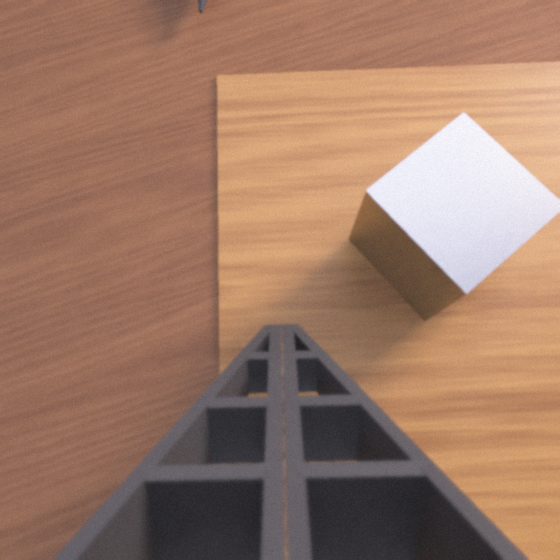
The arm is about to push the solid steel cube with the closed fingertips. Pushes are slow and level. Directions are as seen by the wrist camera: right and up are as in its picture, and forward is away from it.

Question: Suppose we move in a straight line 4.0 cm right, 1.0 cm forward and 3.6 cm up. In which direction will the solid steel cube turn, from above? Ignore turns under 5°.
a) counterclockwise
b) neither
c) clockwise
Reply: c

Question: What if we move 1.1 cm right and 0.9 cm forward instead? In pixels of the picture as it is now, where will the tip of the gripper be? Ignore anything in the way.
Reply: (315, 330)

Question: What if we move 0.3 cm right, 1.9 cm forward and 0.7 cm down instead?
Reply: (289, 346)
